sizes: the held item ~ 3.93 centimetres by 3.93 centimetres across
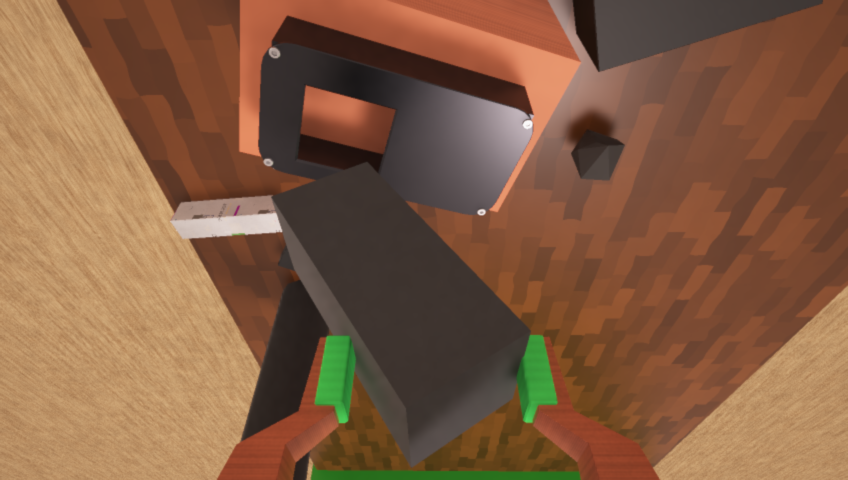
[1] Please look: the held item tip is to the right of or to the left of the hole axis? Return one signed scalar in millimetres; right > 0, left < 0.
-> 1.8

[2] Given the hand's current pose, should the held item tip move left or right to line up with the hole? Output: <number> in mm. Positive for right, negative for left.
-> -1.8

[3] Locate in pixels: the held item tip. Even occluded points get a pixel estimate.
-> (329, 217)

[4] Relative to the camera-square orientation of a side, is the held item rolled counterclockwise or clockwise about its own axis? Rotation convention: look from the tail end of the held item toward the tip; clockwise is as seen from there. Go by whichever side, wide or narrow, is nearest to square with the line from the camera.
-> Clockwise

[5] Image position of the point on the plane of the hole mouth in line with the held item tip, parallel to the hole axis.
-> (344, 150)

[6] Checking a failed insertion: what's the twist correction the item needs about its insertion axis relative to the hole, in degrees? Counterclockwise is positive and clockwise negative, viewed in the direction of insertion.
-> -16.9°

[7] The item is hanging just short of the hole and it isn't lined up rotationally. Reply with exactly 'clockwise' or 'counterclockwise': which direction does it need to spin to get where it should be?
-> clockwise

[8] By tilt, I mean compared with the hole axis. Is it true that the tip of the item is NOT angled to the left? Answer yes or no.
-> no

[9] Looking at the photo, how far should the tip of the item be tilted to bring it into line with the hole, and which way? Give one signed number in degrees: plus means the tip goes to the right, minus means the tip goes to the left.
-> 31.0°

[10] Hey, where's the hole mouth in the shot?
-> (344, 136)

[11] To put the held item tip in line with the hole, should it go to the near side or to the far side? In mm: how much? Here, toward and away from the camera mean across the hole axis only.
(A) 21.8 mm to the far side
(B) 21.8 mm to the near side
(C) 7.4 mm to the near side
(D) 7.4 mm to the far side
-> C

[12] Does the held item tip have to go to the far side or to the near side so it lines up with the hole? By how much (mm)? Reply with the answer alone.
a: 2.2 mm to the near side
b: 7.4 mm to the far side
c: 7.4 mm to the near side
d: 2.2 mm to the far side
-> c

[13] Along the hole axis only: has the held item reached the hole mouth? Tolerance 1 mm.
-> No

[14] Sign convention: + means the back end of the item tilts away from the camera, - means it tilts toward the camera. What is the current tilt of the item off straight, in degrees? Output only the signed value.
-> -13.1

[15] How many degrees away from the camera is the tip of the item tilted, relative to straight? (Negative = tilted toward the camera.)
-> 13.1°

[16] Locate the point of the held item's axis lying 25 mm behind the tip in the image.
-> (356, 253)
